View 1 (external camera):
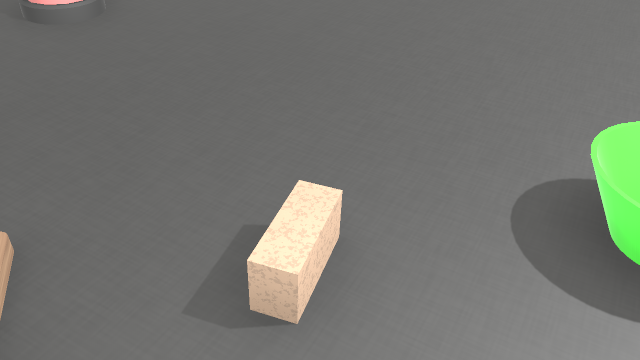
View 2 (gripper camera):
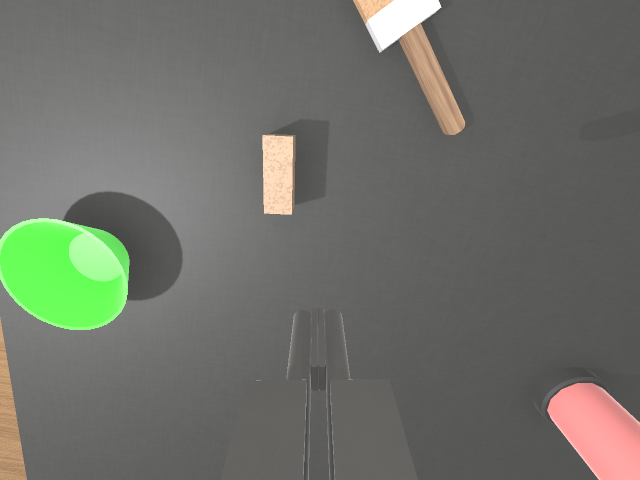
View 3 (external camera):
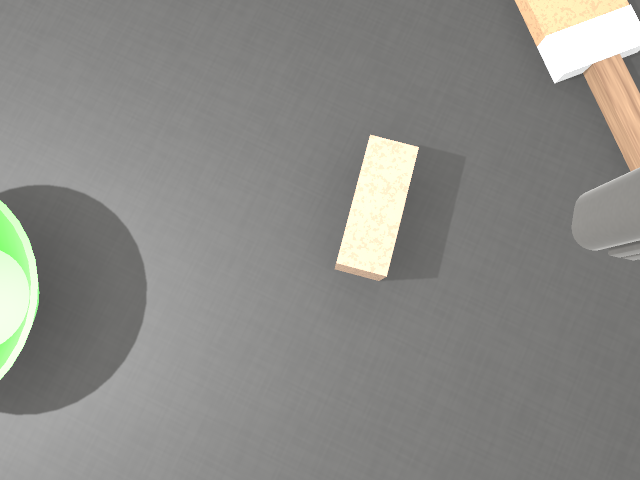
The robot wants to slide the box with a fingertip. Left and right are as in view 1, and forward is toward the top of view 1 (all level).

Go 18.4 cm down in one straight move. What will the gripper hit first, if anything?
Nothing
